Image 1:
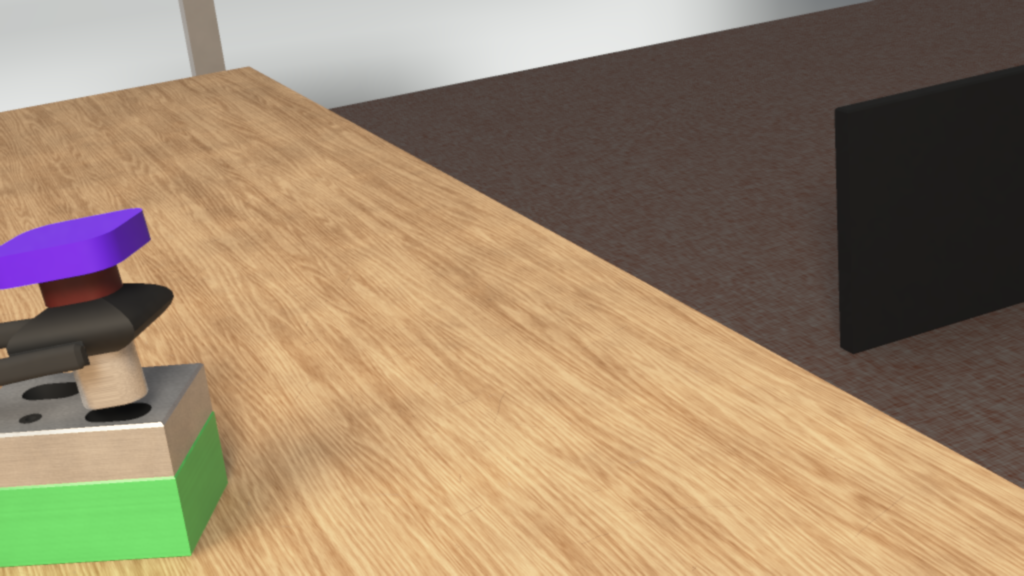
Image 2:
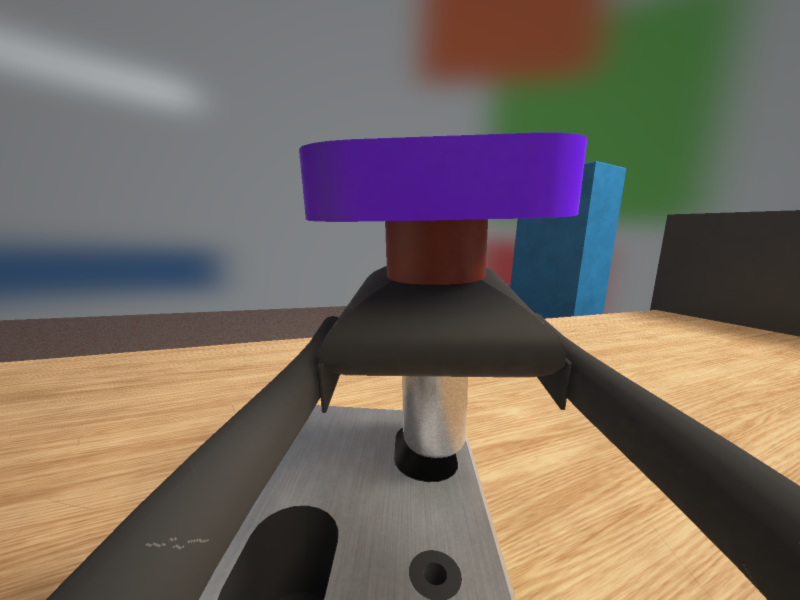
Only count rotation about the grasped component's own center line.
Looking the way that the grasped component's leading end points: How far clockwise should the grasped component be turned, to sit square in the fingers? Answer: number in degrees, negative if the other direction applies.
-3
